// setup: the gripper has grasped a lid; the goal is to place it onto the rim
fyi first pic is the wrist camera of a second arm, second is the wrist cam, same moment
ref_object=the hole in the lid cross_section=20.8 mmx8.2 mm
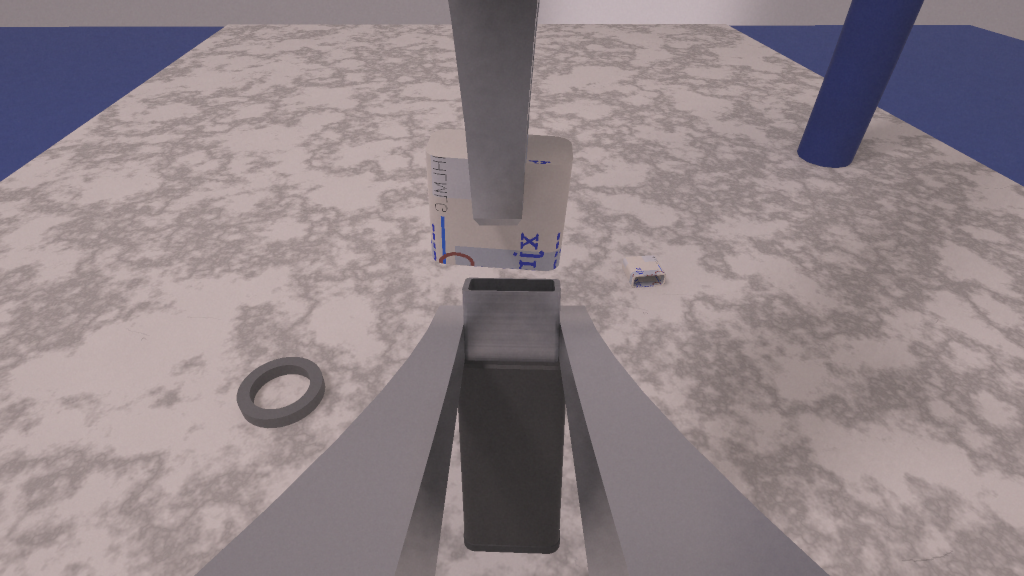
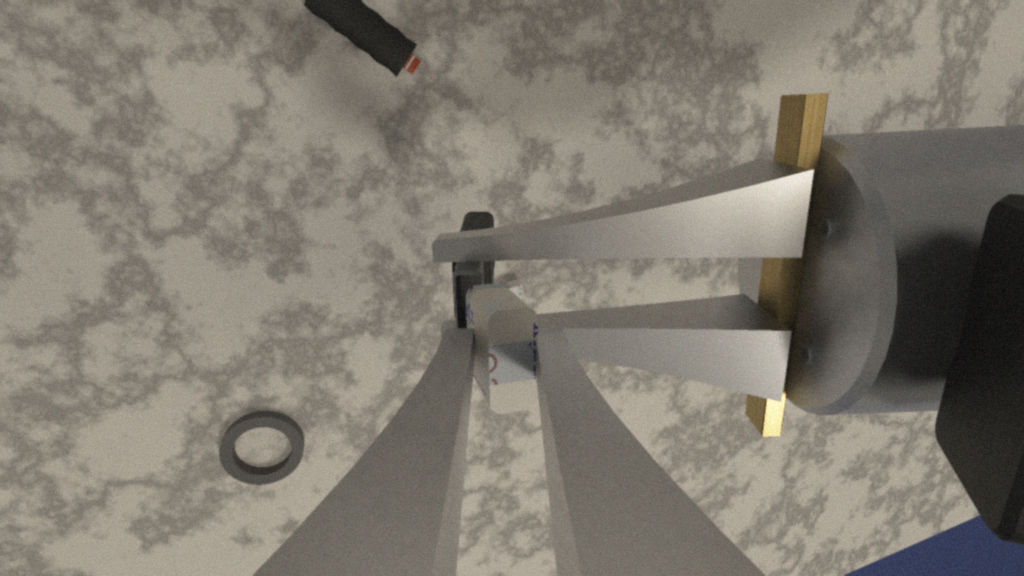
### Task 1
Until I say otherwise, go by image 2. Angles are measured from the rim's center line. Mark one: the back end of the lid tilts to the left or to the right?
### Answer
right

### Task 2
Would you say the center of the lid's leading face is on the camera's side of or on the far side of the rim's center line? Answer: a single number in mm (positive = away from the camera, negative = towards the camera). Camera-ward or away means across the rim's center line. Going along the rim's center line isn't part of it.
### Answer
2

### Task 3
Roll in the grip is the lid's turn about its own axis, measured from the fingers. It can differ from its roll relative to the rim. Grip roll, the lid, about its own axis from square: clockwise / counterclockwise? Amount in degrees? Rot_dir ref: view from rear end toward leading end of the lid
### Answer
1° counterclockwise

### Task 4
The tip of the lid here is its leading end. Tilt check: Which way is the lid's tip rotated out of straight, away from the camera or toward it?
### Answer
The tip is rotated 6° away from the camera.

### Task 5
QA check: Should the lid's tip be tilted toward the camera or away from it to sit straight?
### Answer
The tip should be tilted 6° toward the camera.

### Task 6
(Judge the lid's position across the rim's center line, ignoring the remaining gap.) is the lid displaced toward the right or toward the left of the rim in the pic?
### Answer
toward the right

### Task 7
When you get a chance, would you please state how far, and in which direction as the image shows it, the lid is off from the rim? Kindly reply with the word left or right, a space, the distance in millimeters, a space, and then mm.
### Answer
right 6 mm

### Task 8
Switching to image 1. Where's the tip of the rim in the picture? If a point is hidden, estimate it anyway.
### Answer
[511, 284]

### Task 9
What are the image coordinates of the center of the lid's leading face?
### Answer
[496, 251]

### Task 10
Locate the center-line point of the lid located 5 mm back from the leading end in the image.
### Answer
[497, 228]

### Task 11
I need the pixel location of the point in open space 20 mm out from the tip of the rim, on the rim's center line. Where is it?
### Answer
[511, 187]

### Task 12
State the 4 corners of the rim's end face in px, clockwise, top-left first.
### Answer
[465, 277], [559, 278], [561, 292], [461, 291]

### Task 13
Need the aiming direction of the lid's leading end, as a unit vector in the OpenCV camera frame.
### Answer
[-0.05, 0.77, 0.64]

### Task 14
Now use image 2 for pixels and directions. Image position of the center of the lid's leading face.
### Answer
[488, 329]

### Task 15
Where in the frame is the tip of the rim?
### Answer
[468, 306]

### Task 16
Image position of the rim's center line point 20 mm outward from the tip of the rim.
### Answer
[463, 338]

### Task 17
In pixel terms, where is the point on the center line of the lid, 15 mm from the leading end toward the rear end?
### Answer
[505, 351]

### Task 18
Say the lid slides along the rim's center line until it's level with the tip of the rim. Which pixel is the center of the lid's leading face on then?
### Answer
[489, 315]

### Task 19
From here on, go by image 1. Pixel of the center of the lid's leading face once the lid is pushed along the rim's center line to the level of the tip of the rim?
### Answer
[497, 295]

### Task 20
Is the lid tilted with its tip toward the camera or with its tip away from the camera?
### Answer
It's tilted 17° with its tip away from the camera.

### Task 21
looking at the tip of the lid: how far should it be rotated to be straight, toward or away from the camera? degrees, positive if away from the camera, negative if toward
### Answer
-17°
